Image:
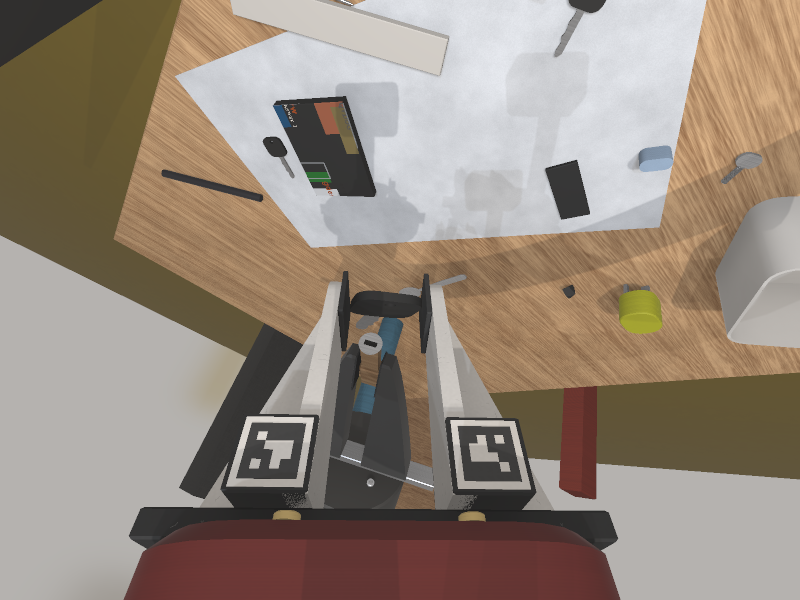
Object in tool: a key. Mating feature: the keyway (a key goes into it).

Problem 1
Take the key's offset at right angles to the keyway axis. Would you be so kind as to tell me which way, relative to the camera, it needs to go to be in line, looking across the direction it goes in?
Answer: Toward the camera
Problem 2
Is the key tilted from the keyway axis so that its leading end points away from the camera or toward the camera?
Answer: away
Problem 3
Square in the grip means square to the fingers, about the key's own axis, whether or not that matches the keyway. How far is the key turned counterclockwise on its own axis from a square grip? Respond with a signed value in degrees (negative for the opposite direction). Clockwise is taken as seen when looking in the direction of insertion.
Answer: -0.9
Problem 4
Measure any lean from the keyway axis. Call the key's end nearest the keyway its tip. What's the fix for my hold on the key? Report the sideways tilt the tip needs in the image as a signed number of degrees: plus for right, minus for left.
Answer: 12.9°
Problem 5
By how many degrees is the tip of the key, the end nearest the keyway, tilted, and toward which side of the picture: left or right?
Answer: 12.9° to the left
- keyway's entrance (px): [370, 343]
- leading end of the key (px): [361, 327]
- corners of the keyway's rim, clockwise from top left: [365, 339], [377, 343], [376, 347], [363, 344]
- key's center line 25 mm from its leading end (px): [373, 315]
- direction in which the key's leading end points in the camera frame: [-0.29, 0.25, 0.92]
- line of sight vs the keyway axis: 22.6 degrees
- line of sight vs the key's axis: 15.6 degrees
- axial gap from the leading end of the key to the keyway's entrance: 17 mm
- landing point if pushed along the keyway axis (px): [362, 341]
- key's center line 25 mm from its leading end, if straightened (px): [358, 300]
